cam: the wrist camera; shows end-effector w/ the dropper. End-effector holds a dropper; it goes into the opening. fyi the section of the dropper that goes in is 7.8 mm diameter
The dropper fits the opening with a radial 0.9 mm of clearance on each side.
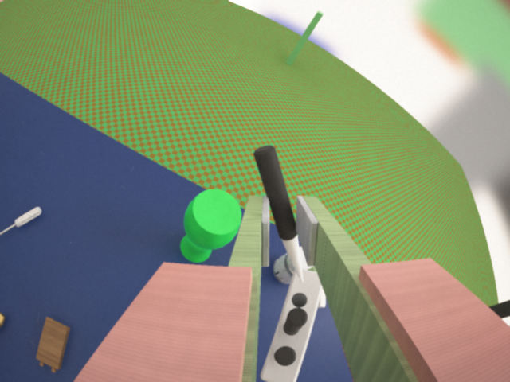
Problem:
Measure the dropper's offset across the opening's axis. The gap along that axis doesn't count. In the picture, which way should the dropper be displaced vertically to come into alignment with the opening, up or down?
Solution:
Down
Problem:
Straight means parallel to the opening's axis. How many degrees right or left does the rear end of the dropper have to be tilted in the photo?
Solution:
14° right.
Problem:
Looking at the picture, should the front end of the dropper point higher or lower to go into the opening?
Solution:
higher
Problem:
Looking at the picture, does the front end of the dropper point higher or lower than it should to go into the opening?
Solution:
lower
